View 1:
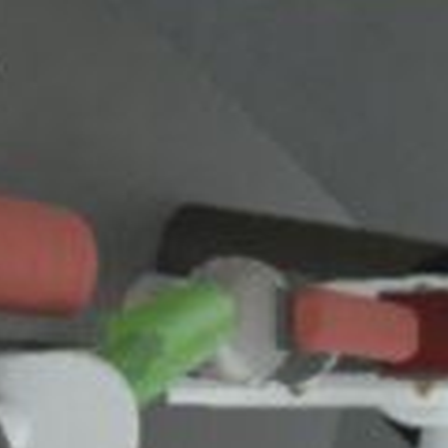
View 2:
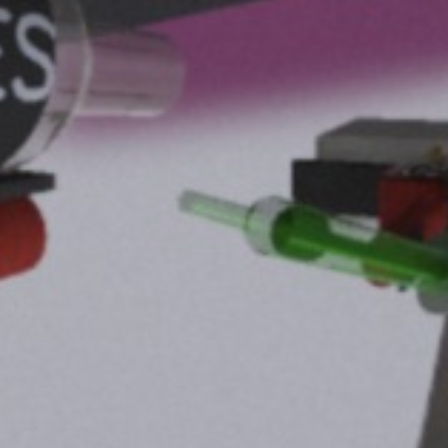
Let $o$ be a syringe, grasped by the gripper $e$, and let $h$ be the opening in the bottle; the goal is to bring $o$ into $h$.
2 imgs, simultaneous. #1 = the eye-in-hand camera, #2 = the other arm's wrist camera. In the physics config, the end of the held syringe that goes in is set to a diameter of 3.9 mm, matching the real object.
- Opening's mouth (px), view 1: (152, 307)
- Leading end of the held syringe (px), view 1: (224, 303)
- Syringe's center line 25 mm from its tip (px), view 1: (192, 321)
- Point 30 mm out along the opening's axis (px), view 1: (57, 291)
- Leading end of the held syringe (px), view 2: (186, 200)
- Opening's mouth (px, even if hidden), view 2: (149, 73)
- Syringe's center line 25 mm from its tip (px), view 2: (280, 228)
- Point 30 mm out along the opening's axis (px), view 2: (246, 83)
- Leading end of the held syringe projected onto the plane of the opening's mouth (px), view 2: (148, 206)
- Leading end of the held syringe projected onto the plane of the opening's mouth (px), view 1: (249, 308)

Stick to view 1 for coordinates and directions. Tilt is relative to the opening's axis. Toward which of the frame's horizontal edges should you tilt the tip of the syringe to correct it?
Toward the bottom edge

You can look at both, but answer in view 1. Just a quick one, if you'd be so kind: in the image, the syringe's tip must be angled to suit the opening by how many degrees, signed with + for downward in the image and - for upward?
+8°

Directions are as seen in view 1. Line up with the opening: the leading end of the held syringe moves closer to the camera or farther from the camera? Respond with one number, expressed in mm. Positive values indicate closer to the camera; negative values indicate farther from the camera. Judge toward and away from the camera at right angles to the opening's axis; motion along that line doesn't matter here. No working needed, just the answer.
-17.6

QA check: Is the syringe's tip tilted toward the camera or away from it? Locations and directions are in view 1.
The tip is tilted 16° away from the camera.
